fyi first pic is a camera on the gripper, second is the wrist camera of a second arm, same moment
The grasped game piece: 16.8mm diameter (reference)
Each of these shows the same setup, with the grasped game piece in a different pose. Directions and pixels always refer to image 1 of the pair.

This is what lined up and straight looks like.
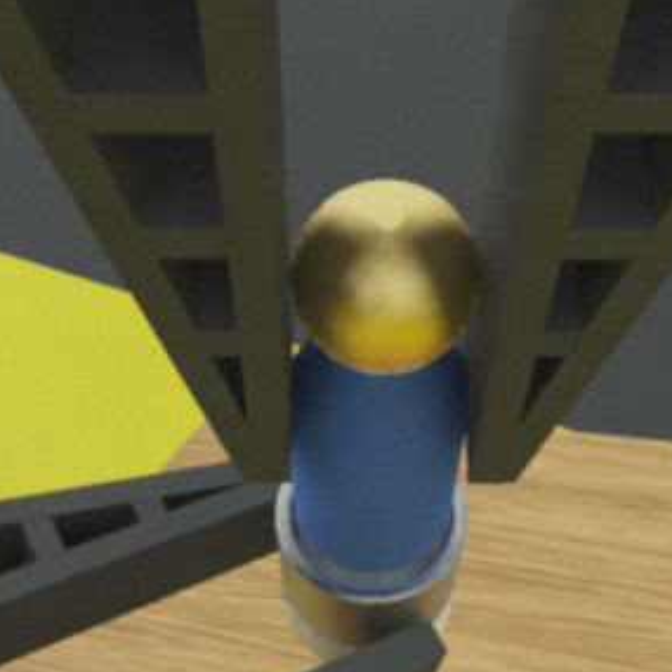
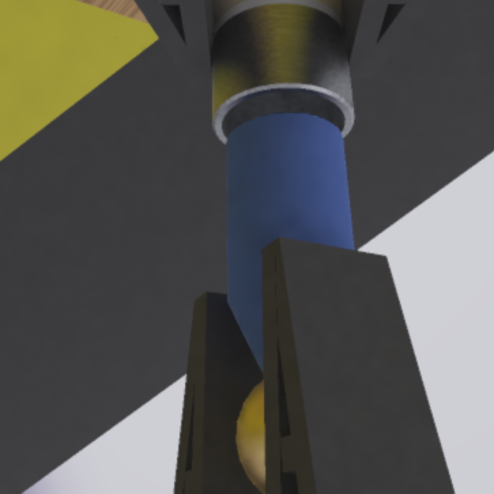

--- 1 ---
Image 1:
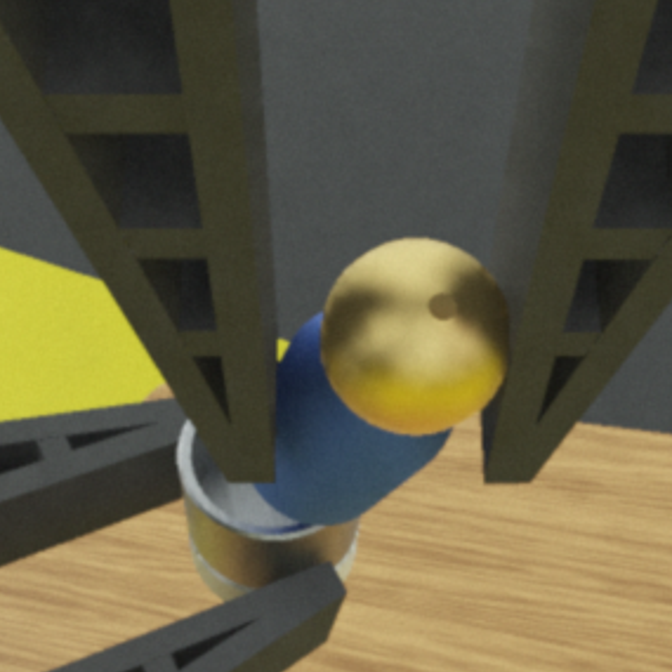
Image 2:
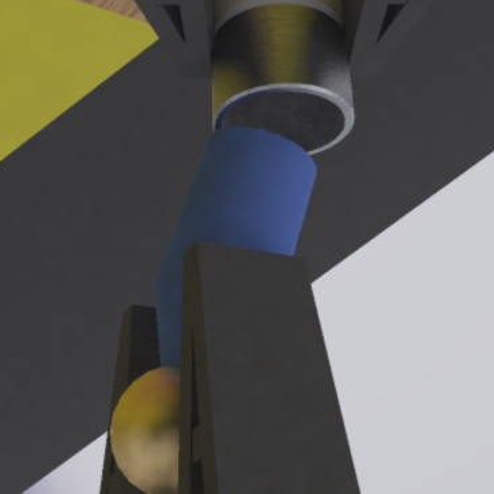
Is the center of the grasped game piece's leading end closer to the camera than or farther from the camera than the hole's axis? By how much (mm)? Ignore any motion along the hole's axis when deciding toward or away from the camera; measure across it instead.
Closer, 0.9 mm
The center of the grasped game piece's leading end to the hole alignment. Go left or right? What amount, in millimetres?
Left, 5.0 mm
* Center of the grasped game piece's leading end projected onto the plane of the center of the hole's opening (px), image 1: (319, 460)
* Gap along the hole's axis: 2.6 mm

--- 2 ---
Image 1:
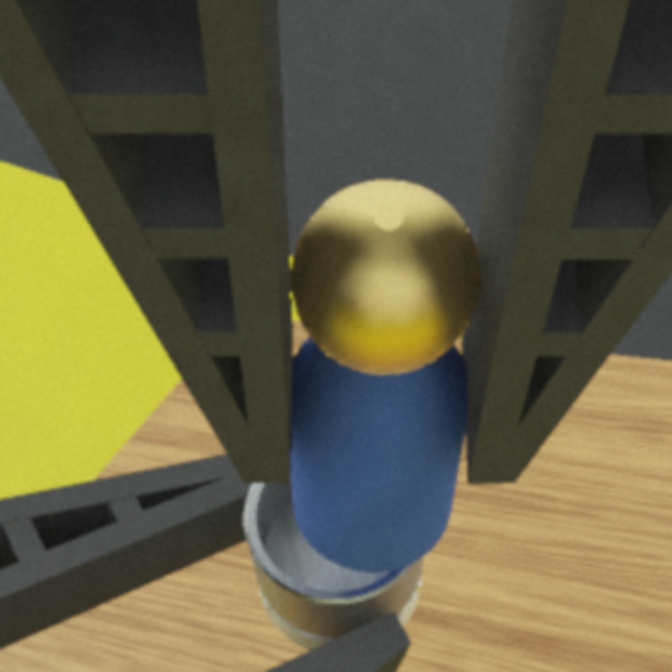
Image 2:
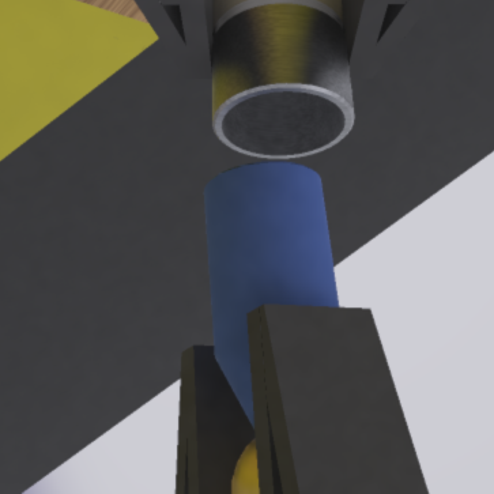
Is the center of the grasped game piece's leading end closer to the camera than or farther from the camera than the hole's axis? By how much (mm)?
Closer, 1.8 mm
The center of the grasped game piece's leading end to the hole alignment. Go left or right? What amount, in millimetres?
Left, 4.0 mm
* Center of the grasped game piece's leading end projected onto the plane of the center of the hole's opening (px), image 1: (372, 528)
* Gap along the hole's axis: 8.0 mm

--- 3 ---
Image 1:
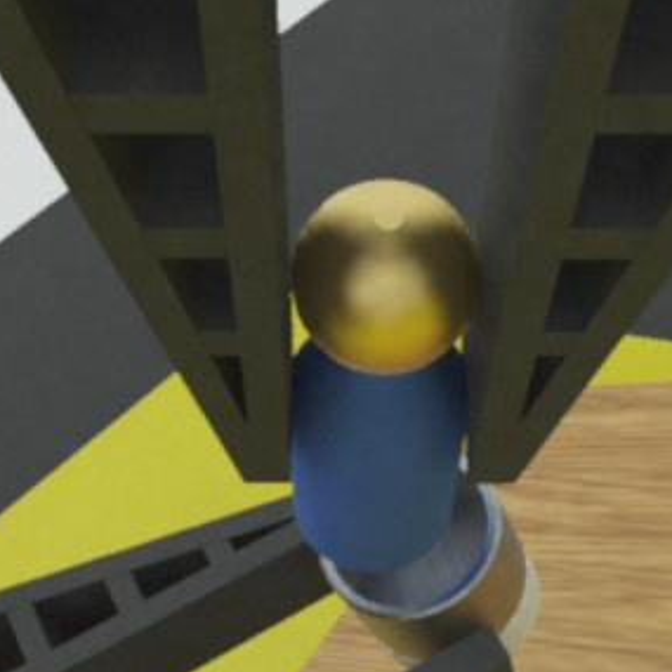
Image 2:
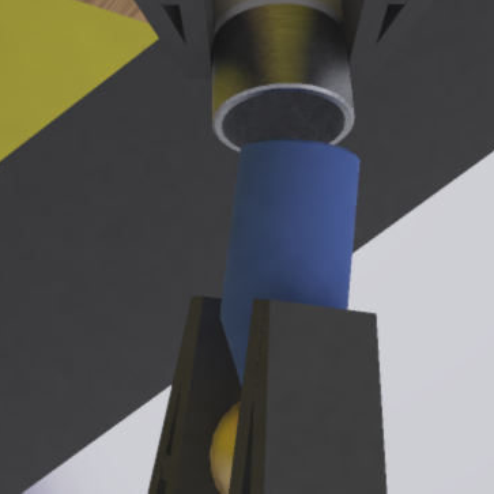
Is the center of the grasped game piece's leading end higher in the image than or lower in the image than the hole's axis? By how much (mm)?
Higher, 1.1 mm
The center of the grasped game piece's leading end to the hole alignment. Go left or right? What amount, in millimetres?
Right, 2.2 mm
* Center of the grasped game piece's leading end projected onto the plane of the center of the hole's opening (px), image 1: (386, 522)
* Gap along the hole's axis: 5.4 mm

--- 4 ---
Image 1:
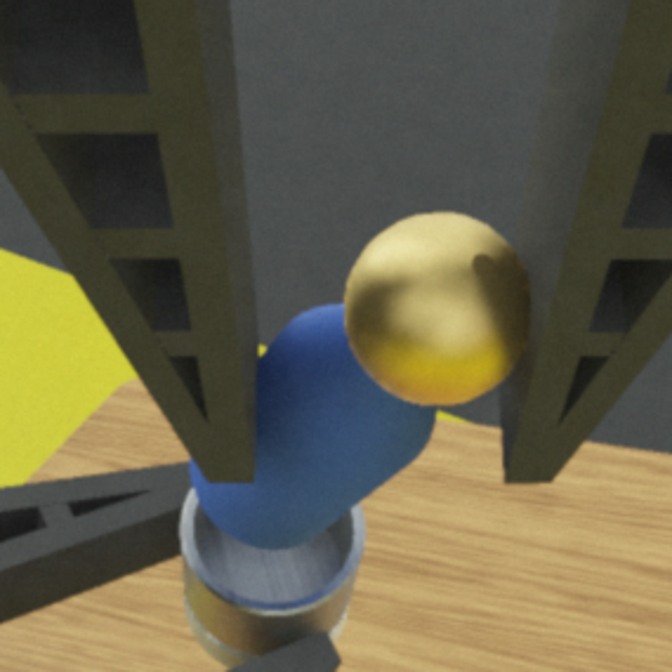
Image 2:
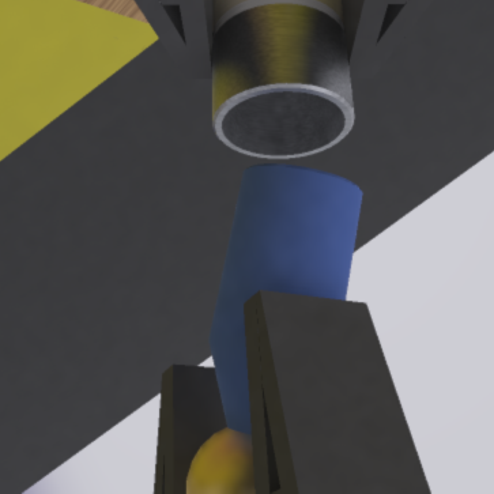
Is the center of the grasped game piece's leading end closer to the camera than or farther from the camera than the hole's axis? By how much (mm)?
Farther, 1.7 mm
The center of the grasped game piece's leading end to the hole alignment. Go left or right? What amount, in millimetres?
Right, 1.5 mm
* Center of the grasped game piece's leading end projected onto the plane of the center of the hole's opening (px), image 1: (261, 511)
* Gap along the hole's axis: 9.2 mm

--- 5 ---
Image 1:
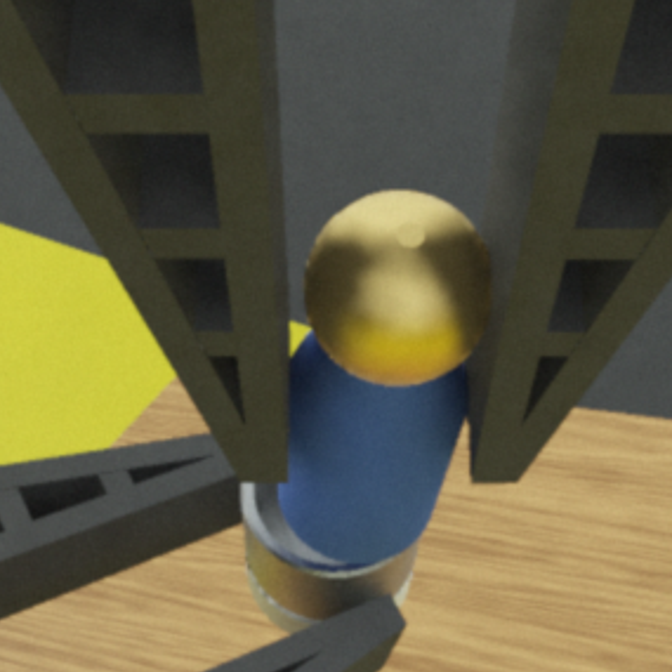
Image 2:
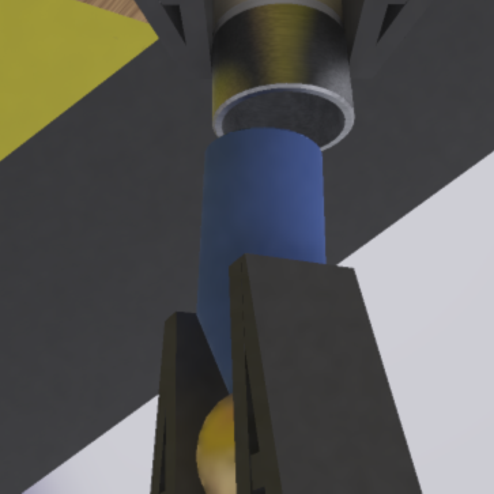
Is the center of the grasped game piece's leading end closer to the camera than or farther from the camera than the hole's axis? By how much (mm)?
Closer, 2.1 mm
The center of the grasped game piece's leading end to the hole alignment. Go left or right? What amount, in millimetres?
Left, 2.3 mm
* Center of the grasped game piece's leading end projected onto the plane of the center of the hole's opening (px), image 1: (354, 508)
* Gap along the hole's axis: 4.2 mm
